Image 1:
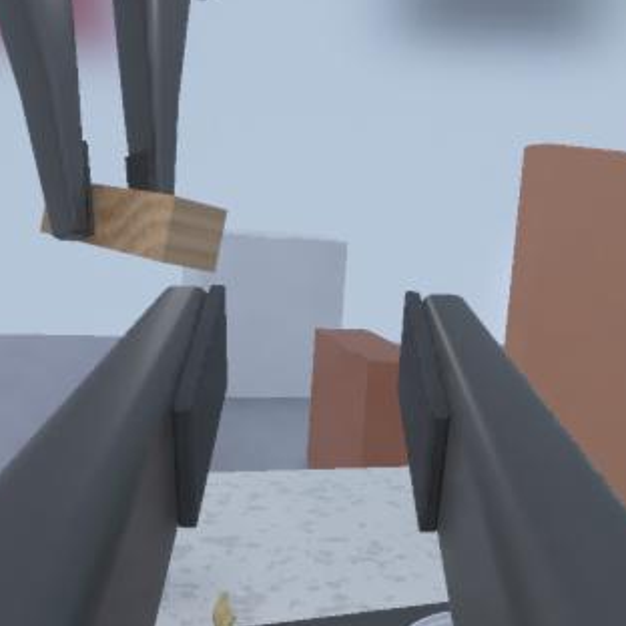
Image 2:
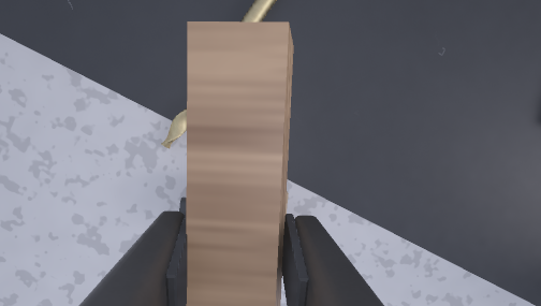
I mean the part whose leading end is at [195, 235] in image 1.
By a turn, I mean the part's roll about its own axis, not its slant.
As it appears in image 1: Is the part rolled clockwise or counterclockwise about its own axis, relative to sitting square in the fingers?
clockwise
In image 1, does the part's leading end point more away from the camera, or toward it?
toward
